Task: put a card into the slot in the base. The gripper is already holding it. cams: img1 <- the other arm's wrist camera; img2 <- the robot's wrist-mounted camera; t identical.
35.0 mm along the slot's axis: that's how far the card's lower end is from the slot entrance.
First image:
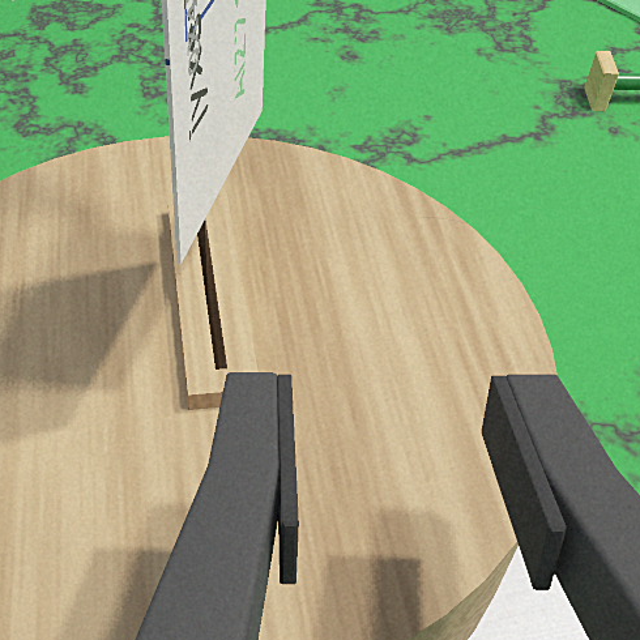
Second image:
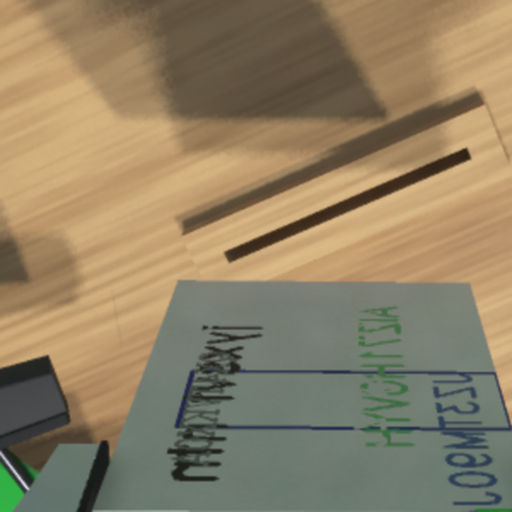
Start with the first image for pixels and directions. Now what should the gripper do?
Twist the card 24° counterclockwise, as seen from its rear end. Move the card 3.6 mm left and 5.7 mm farther from the camera. Then guide it straight in.
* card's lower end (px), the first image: (222,181)
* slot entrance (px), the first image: (209,283)
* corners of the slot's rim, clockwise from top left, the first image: (194,211), (204,210), (227,368), (215,369)
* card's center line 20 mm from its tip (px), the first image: (222,97)
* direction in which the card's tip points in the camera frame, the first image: [0.03, 0.64, 0.77]
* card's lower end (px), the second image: (323,283)
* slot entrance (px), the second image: (345,206)
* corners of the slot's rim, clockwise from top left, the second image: (223,252), (466,147), (472,159), (228,263)
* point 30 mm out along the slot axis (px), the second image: (346,248)
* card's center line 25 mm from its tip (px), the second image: (322,332)
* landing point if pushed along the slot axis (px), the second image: (326,230)
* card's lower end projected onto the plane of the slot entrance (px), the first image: (224,299)
